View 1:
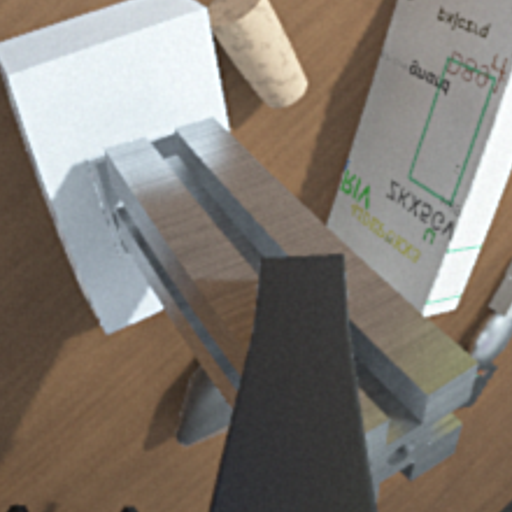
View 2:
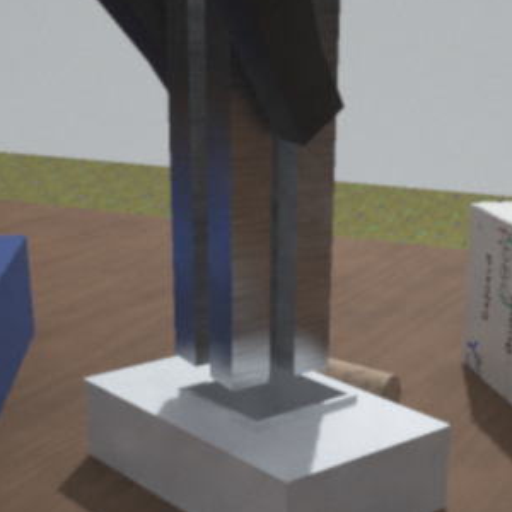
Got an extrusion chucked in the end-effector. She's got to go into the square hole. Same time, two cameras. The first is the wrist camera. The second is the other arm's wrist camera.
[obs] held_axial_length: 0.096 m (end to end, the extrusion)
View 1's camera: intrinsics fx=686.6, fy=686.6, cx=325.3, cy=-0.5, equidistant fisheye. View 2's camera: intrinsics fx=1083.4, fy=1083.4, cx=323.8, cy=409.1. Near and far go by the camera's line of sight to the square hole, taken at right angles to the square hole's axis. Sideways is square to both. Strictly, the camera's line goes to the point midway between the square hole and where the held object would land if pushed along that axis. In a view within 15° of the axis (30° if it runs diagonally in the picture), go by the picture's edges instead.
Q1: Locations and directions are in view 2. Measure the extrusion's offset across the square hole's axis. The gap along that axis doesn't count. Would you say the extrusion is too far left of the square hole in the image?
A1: Yes

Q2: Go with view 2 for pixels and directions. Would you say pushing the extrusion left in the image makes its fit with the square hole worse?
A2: Yes

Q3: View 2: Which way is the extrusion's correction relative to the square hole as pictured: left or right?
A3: Right

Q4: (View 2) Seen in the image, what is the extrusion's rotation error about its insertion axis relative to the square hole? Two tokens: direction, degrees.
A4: clockwise 5

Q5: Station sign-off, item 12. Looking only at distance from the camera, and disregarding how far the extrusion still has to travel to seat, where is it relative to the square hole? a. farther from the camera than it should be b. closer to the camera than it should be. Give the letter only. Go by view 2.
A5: a

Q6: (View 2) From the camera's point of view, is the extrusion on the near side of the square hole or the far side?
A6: The far side.

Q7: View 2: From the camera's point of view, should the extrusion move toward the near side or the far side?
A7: Toward the near side.

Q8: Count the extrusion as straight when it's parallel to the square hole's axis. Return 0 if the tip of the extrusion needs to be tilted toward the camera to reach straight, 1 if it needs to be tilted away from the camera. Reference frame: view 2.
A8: 0

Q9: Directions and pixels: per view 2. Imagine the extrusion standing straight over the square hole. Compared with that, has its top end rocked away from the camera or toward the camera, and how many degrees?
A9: Toward the camera, 3 degrees.

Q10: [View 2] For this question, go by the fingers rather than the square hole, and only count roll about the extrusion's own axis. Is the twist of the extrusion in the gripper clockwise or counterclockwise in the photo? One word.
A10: clockwise

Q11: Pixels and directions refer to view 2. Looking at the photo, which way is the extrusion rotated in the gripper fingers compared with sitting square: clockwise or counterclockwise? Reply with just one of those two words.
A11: clockwise
